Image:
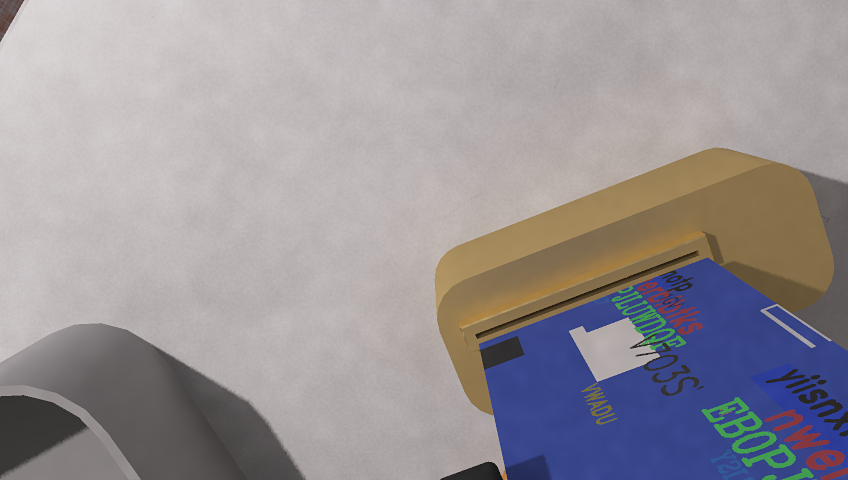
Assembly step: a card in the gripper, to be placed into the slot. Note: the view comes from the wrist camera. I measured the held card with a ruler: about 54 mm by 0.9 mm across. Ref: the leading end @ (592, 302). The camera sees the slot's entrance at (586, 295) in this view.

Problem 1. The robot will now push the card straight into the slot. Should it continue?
Yes. It's lined up and straight, so guide it straight in.
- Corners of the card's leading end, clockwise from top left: (484, 341), (701, 259), (702, 263), (485, 344)
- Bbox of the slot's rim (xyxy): [479, 251, 695, 337]
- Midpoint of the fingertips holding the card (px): (693, 443)
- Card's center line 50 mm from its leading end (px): (657, 392)
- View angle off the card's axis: 21°
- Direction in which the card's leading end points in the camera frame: [-0.01, -0.21, 0.98]
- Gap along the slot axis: 6 mm
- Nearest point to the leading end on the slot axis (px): (591, 303)
